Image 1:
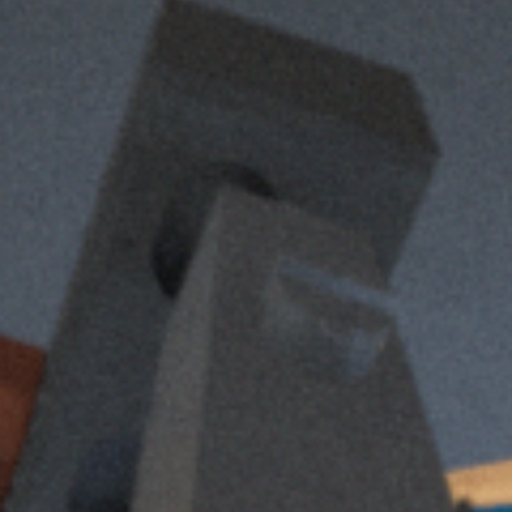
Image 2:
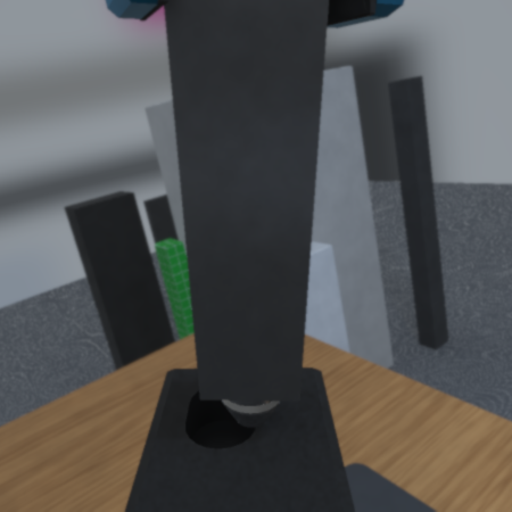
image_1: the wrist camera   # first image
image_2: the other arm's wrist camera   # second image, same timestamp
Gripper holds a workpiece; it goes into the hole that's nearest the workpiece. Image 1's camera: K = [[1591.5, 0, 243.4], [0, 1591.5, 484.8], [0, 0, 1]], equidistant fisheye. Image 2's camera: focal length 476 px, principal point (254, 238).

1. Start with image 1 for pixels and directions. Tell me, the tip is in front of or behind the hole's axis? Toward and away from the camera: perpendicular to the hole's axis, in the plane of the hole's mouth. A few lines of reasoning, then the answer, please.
Image 1: tip at (263, 251), hole at (215, 238)
Image 2: tip at (252, 411), hole at (222, 412)
Let g be the gap along the axis, d the offset away from image 1's camera, and s the offset to the right in image 1
s ≈ 4.5 mm
In image 1 it looks 1.1 mm out along the axis: 0.37 g + 0.93 d - 0.04 s = 1.1
In image 2 it looks 0.0 mm out along the axis: 0.79 g - 0.59 d + 0.15 s = 0.0
Solving: g = 0.1 mm, d = 1.3 mm
So: Behind
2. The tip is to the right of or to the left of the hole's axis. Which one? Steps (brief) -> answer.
Tip at (263, 251), hole at (215, 238)
Gap along the axis ≈ 0.2 mm
Pushed straight in, it lands at (263, 251)
Its miss has a component of 47.8 px to the right
Scale that way ≈ 10.64 px/mm
Offset = 47.8 / 10.64 = 4.5 mm
So: Right
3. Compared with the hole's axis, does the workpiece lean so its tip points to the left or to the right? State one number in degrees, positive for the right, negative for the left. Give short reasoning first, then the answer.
Tip at (263, 251)
30 mm back along its center line: (268, 396)
If it were straight, that would be at (268, 396)
The difference has a component of 0.0 px to the left
At about 12.95 px/mm, that's 0.0 / 12.95 = 0.0 mm
Its tail end leans asin(0.0 / 30) = 0° that way
So: 0
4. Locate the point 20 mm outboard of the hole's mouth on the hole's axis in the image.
(212, 326)
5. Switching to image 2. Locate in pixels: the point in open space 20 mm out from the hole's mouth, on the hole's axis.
(218, 294)
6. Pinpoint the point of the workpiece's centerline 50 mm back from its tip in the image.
(249, 69)
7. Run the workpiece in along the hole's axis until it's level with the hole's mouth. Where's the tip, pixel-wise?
(252, 411)
